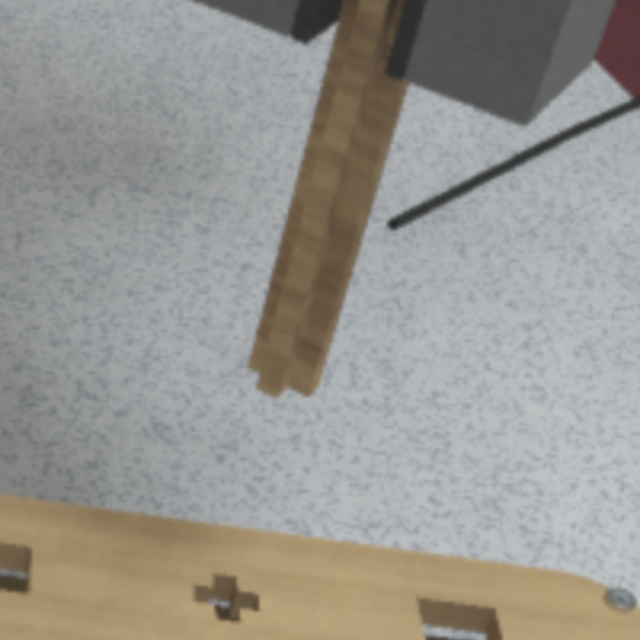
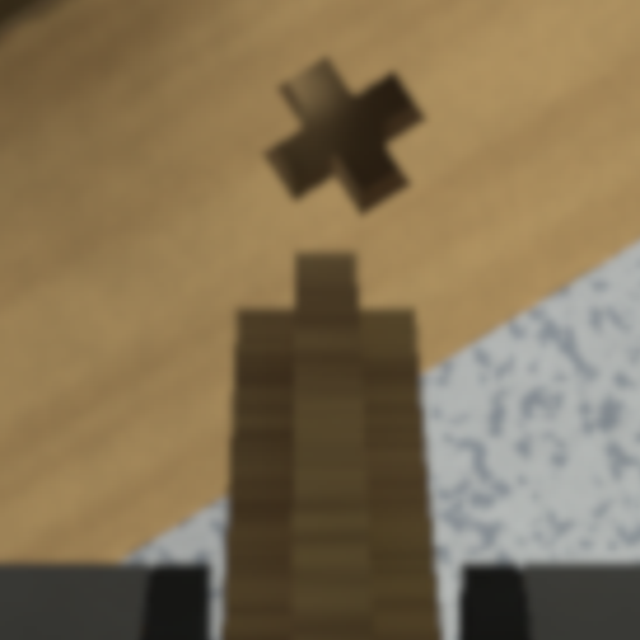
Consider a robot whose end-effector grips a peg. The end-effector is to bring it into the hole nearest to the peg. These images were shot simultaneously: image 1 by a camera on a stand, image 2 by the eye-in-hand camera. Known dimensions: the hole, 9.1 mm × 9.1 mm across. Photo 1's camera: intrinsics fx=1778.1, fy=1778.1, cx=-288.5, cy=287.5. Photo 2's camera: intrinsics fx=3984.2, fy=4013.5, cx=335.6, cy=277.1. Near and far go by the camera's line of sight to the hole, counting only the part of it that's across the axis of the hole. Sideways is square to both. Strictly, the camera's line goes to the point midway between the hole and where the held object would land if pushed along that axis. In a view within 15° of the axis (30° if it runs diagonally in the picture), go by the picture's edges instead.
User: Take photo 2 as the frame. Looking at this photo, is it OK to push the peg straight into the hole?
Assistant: No. Tilt the peg's rear end 2 deg toward the top of the picture, pivoting on its tip. Twist it 33 deg anticlockwise, as seen from its rear end. Shift the peg 1 mm to the right. Then push it straight in.

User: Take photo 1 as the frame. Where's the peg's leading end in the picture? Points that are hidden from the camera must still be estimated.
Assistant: [282, 377]

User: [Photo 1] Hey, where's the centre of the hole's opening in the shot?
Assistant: [226, 597]

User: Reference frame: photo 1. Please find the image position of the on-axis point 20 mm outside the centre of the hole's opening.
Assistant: [256, 495]

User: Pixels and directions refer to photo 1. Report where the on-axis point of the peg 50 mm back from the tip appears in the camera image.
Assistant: [377, 40]

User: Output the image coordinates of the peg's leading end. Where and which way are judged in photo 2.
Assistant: [326, 337]

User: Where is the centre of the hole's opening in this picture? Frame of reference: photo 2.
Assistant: [344, 136]

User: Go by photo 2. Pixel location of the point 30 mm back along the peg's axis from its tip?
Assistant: [330, 574]

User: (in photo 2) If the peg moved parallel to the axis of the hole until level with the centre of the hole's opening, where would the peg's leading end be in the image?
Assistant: [327, 138]

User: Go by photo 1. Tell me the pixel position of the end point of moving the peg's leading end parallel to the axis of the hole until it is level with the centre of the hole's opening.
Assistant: [220, 594]
